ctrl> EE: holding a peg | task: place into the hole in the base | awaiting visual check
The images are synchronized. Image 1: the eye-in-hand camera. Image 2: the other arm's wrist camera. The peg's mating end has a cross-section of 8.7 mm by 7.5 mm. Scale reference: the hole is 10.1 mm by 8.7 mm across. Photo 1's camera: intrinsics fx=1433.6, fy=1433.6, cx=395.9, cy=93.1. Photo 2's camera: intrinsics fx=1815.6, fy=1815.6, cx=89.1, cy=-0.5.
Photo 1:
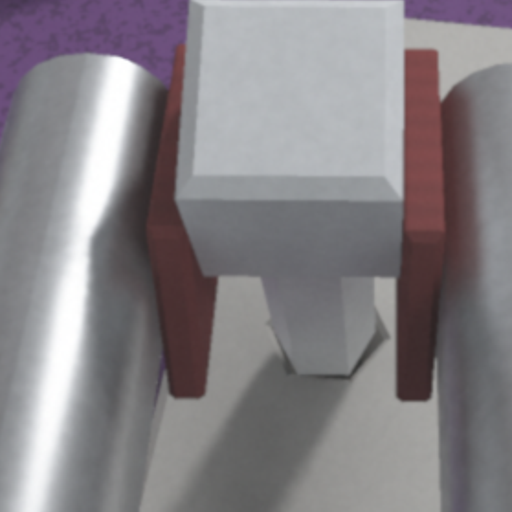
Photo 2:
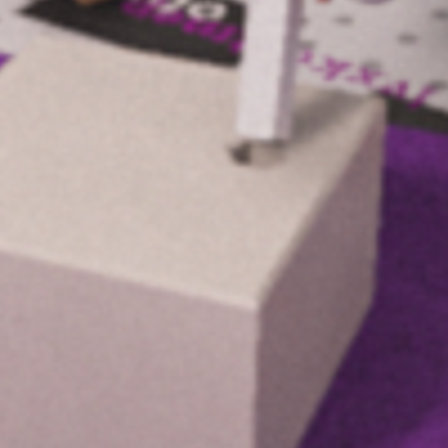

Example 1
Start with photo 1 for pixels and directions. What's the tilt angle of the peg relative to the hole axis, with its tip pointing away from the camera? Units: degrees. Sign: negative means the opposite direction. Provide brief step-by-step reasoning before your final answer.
Tip at (324, 332)
30 mm back along its center line: (308, 212)
If it were straight, that would be at (319, 100)
The difference has a component of 99.6 px closer to the camera
At about 11.3 px/mm, that's 99.6 / 11.3 = 8.8 mm
Its top leans asin(8.8 / 30) = 17° that way, so its tip points farther from the camera
So: 17
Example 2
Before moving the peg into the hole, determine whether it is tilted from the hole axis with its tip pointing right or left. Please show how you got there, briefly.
Tip at (324, 332)
30 mm back along its center line: (308, 212)
If it were straight, that would be at (319, 100)
The difference has a component of 12.7 px left
At about 14.63 px/mm, that's 12.7 / 14.63 = 0.9 mm
Its top leans asin(0.9 / 30) = 2° that way, so its tip points right
So: Right
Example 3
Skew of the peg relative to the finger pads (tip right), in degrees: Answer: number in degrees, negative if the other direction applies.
1
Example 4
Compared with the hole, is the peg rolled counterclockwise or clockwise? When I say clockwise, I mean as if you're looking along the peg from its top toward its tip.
Counterclockwise
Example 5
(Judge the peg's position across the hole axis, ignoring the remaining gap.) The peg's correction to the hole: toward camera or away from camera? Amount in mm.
Away from camera, 1.7 mm.
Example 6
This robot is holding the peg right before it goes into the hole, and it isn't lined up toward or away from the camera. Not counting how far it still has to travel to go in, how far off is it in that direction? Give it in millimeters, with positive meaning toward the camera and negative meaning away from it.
+1.7 mm
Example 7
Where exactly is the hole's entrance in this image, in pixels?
(327, 330)
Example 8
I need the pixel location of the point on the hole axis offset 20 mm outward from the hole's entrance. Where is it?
(324, 190)
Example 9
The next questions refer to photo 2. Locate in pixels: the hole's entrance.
(258, 153)
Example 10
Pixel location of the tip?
(262, 134)
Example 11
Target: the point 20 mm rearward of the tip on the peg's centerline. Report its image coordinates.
(276, 10)
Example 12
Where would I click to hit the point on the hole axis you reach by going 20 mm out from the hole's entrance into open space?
(263, 38)
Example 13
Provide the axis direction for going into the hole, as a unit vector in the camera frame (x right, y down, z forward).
[0.00, 0.91, 0.41]
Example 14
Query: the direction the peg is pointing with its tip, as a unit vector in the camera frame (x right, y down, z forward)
[-0.10, 0.99, 0.14]
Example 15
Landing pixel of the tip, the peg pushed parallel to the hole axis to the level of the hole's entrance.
(261, 148)
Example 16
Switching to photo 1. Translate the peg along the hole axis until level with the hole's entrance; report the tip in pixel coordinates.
(325, 347)
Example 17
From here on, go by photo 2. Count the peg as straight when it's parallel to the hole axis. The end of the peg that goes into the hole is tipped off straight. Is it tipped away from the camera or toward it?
toward
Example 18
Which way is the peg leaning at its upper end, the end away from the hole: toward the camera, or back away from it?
Back away from it
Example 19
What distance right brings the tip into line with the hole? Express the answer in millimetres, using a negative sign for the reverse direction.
-0.5
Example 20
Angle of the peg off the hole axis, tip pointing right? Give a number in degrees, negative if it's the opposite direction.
-4
